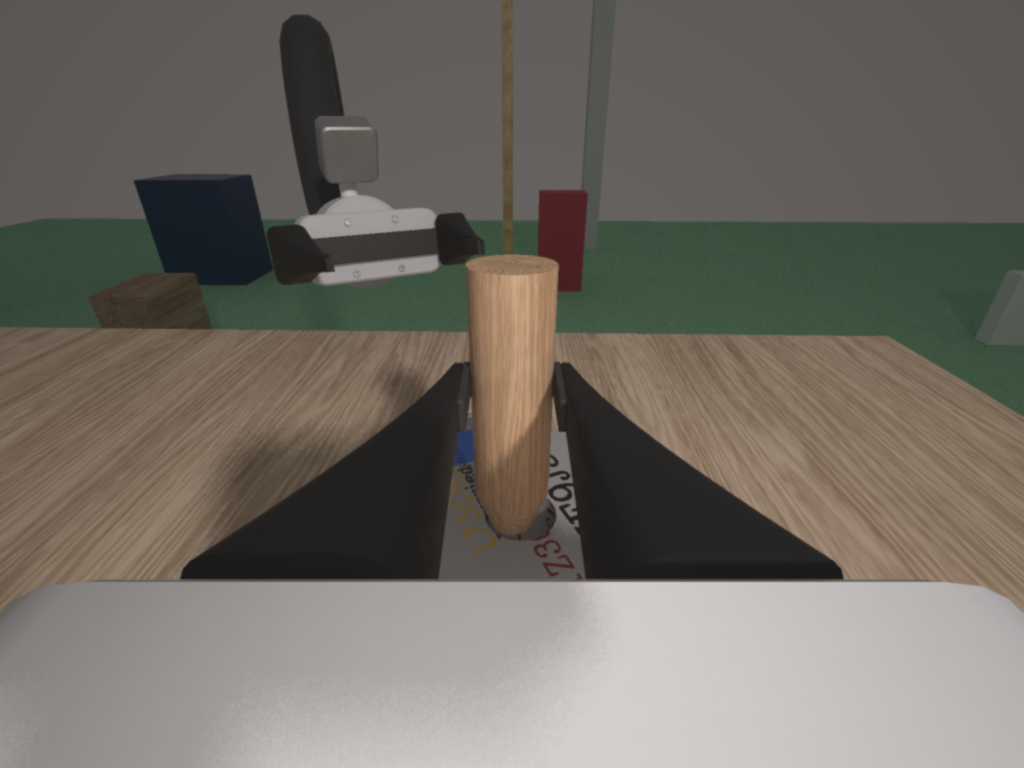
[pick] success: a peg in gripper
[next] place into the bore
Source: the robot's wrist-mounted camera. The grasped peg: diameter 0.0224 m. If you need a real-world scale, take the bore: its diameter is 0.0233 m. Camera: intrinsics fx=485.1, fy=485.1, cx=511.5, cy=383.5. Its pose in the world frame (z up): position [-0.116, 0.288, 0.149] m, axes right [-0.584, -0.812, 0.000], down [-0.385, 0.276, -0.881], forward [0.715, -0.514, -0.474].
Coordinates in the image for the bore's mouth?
(520, 513)

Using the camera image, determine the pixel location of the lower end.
(511, 521)

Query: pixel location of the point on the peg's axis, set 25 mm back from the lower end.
(511, 455)

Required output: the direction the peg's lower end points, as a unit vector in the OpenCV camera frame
[0.00, 0.90, 0.45]

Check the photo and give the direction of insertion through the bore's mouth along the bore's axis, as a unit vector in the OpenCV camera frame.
[0.00, 0.88, 0.47]

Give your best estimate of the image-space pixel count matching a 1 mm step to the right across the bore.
3.1

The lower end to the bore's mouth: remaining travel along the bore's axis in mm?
0 mm

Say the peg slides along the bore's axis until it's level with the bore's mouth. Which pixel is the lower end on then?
(511, 522)

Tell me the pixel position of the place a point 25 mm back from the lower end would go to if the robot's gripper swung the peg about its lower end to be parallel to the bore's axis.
(511, 457)

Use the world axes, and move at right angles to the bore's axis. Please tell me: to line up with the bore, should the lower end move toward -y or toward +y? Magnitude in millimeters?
5 mm -y

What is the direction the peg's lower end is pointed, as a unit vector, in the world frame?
[-0.03, 0.02, -1.00]

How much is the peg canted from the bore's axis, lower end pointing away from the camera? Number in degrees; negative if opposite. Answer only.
-2

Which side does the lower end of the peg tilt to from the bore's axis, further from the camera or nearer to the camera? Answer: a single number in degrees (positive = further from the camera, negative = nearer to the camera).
-2

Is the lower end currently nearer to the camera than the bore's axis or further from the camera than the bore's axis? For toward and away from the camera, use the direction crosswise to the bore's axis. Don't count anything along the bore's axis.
nearer

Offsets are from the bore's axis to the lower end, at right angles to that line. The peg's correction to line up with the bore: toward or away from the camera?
Away

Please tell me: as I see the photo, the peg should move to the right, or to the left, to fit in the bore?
To the right

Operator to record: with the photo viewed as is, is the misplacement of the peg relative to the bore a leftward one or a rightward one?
Leftward

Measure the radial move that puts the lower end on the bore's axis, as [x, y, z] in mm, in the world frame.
[1.6, -4.6, 0.0]
